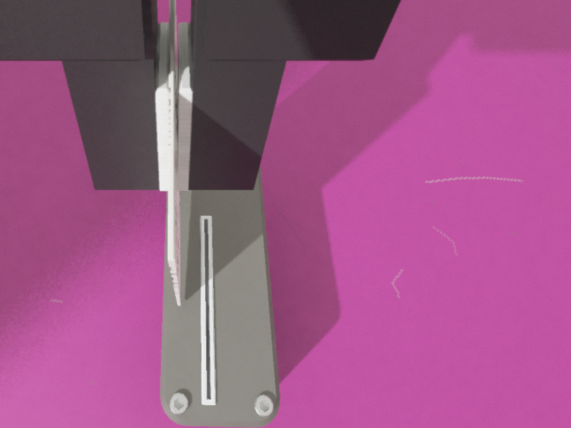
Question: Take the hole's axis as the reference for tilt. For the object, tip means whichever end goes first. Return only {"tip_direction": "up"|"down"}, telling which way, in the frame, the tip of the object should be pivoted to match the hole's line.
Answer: {"tip_direction": "down"}
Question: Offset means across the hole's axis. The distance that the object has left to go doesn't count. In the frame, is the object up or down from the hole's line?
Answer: It's up from the line in the frame.
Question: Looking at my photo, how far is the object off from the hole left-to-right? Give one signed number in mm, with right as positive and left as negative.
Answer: -9.1 mm
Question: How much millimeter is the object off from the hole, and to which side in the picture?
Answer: 9.1 mm to the left
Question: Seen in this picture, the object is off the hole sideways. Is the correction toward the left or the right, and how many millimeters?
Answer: Toward the right, 9.1 mm
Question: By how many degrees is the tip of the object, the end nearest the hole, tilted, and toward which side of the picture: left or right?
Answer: 2° to the right
